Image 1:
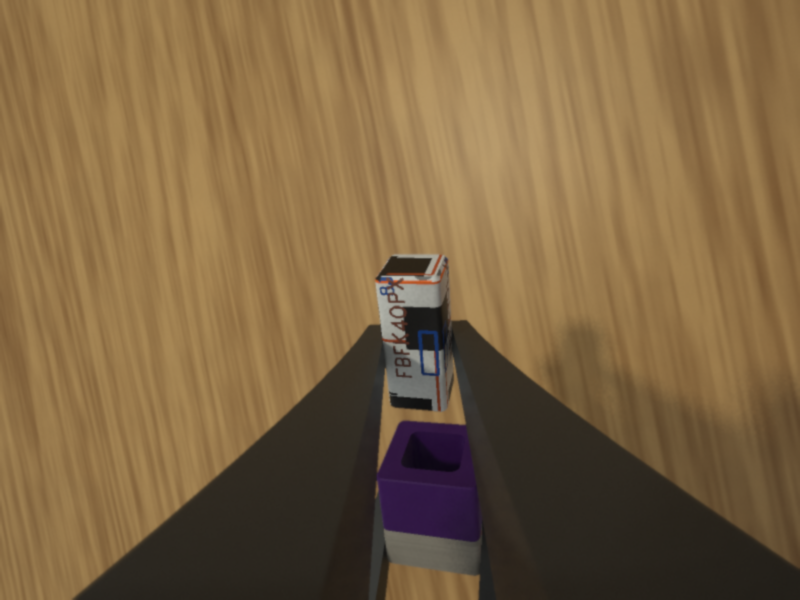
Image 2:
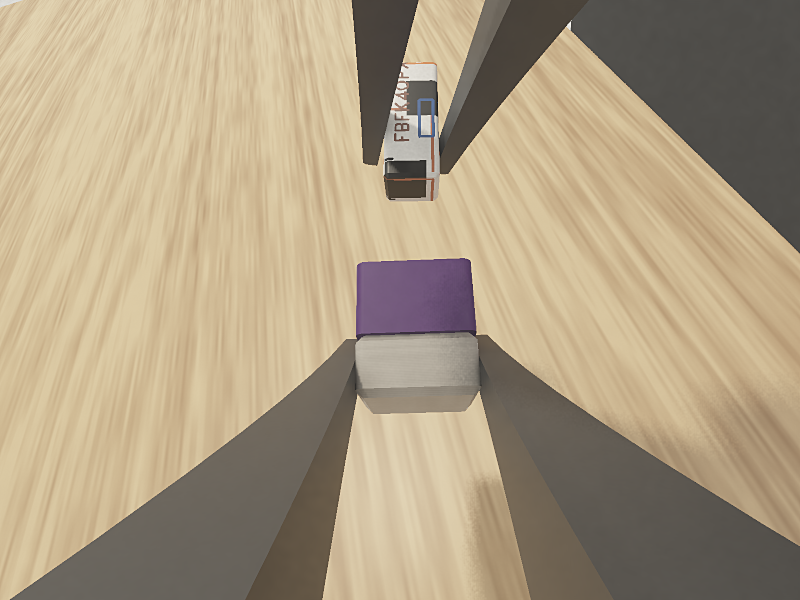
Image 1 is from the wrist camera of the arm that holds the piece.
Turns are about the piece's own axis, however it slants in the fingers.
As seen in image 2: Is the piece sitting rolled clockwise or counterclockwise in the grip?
counterclockwise
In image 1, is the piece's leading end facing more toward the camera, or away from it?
away
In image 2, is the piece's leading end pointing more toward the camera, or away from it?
toward
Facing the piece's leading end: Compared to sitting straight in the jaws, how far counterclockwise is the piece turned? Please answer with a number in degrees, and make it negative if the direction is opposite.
13
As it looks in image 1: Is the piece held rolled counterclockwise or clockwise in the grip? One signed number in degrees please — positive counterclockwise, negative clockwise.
-13
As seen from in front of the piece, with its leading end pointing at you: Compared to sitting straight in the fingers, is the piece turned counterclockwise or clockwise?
counterclockwise
